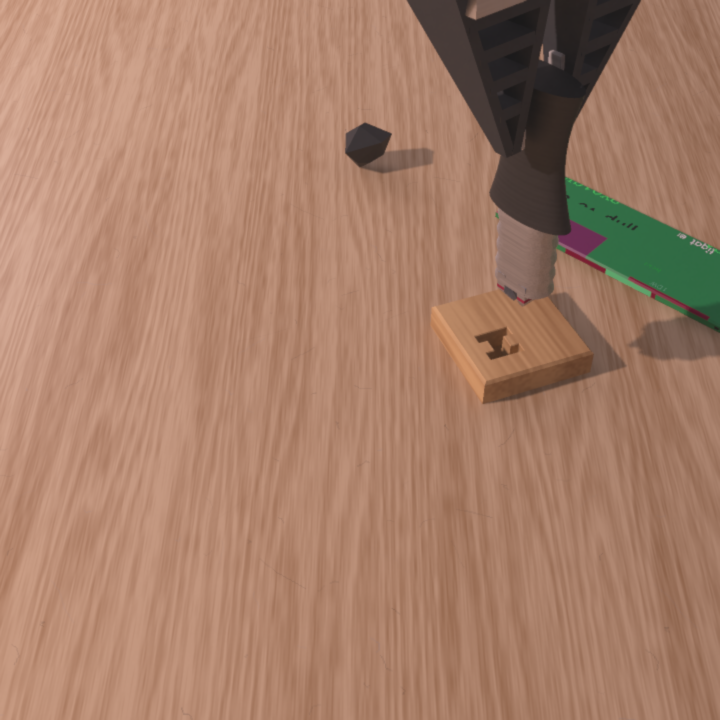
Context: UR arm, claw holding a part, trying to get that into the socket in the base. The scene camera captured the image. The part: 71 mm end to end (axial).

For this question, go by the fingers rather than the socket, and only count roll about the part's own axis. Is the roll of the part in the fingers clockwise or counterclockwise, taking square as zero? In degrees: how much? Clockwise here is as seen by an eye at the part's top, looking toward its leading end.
0 deg
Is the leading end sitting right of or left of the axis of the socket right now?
right
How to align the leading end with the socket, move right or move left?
left
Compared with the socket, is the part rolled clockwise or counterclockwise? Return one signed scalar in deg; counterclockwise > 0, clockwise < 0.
18
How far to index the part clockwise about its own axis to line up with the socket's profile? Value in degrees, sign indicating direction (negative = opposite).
18
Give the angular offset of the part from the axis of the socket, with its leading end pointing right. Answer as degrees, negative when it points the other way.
3
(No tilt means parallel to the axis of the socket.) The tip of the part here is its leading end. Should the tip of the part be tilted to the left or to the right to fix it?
The tip should be tilted to the left.
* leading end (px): [522, 299]
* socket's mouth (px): [499, 343]
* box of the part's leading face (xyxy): [510, 291, 535, 307]
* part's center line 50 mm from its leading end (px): [533, 149]
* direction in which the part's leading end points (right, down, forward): [0.05, 0.72, 0.69]
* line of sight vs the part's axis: 49 deg
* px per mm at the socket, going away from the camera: 2.3
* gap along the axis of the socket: 18.3 mm
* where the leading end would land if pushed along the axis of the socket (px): [516, 345]
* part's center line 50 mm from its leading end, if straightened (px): [543, 150]
